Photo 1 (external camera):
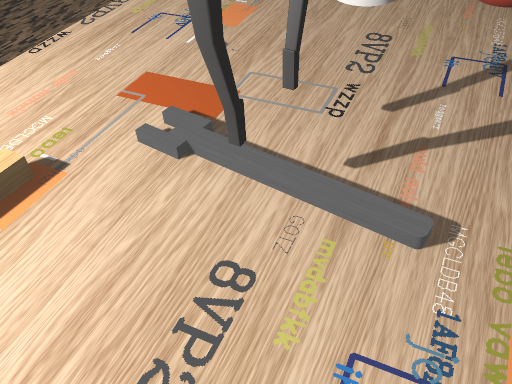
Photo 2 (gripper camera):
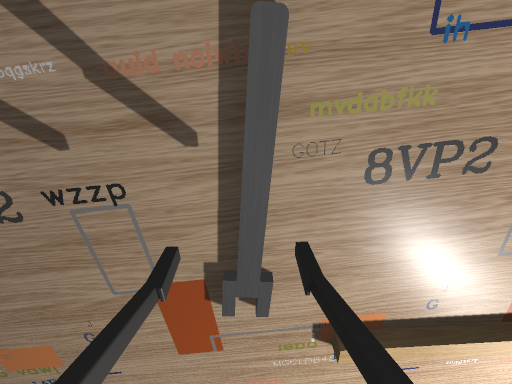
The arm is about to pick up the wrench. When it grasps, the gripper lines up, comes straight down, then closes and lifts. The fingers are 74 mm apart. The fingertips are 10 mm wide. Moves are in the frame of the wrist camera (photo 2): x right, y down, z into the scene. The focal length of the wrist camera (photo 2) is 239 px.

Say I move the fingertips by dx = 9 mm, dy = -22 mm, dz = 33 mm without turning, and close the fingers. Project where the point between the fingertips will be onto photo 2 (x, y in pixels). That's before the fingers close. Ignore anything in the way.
(252, 211)

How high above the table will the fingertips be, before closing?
12 mm

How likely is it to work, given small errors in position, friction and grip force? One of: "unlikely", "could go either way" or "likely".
could go either way

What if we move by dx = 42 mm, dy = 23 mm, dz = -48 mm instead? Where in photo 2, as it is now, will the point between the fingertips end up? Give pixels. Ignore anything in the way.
(323, 328)

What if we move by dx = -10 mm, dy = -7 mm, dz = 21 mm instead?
(226, 234)

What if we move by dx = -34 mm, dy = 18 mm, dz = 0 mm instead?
(184, 277)

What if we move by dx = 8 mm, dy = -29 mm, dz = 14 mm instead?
(250, 203)

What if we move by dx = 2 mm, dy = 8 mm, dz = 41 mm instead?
(244, 247)

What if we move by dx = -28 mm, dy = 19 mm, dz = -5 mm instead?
(191, 283)
